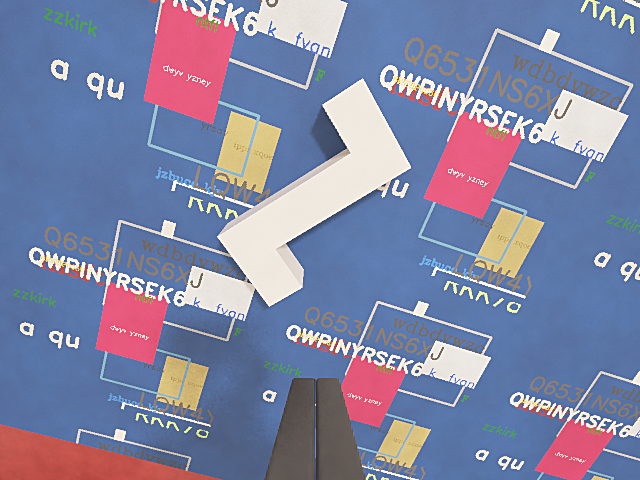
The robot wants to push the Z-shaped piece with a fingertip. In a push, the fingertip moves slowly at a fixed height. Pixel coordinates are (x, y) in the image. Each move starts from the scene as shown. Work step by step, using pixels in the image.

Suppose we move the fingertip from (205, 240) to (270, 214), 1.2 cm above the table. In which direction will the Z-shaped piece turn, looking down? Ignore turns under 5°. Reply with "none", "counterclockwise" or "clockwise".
Center of mass: (312, 197)
Looking along the push, its line passes 0.1 cm right of the center of mass.
That leaves almost no lever to turn it.
Answer: none

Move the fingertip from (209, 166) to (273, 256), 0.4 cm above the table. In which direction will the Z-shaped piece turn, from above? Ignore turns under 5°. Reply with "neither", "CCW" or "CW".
Center of mass: (312, 197)
Looking along the push, its line passes 4.7 cm right of the center of mass.
Pushing on the right turns it counterclockwise.
Answer: CCW

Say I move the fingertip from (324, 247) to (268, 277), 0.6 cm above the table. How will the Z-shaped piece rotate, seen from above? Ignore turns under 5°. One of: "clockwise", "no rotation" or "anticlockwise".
Center of mass: (312, 197)
Looking along the push, its line passes 3.7 cm left of the center of mass.
Pushing on the left turns it clockwise.
Answer: clockwise
